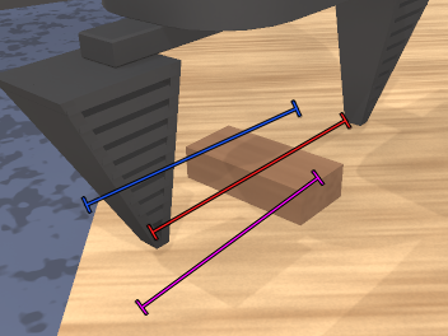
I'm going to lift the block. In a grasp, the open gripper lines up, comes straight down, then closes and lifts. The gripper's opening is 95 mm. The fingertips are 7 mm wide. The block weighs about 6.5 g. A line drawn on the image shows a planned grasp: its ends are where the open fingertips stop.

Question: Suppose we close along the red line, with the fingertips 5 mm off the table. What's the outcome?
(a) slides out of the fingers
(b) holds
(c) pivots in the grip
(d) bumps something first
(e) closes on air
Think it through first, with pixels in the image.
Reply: Open fingertips: (152, 232) and (345, 120)
Way in: clear.
The fingers overlap it by 6 mm from their tips.
Width at the pads: 20 mm
Once gripped, the pads press on it head-on.
Weight: about 6.5 g
Center of mass: (261, 171), 1 mm horizontally from the middle of where it's gripped
The pads can hold that.
Answer: b
